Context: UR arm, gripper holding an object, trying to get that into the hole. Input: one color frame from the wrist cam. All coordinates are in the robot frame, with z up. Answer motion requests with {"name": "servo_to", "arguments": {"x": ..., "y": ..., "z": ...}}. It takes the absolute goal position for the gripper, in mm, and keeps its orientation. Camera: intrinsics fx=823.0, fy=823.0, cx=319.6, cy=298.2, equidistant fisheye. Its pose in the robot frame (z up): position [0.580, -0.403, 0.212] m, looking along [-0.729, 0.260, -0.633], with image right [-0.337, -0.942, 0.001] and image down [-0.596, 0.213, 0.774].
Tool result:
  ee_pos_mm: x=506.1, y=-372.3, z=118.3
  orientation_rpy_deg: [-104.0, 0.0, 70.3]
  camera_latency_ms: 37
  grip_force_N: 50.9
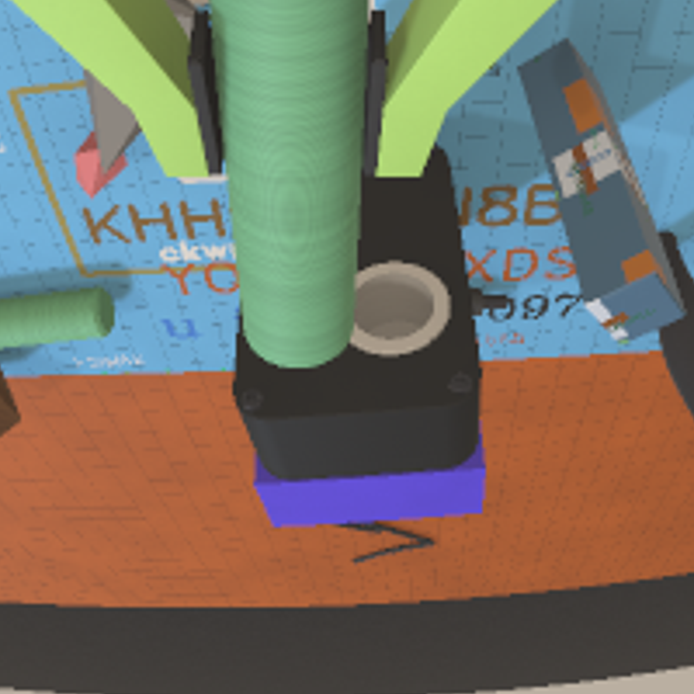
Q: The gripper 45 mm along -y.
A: {"name": "servo_to", "arguments": {"x": 506.1, "y": -417.3, "z": 118.3}}
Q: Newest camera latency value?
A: 37 ms
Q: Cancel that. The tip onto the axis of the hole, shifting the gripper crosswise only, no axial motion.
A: {"name": "servo_to", "arguments": {"x": 502.7, "y": -388.8, "z": 81.0}}
